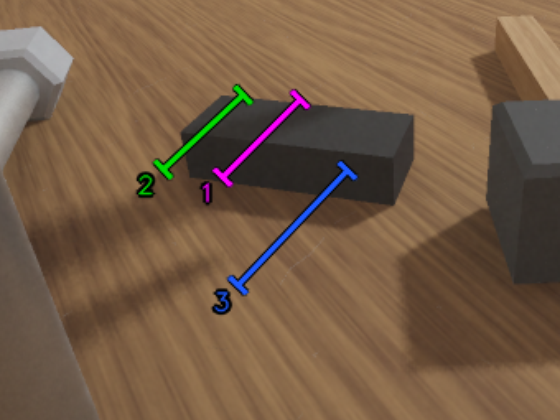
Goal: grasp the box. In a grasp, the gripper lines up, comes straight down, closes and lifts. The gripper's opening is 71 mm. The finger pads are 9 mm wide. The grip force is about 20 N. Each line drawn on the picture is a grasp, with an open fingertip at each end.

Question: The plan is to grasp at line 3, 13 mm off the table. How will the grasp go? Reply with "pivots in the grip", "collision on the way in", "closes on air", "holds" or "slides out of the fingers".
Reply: collision on the way in
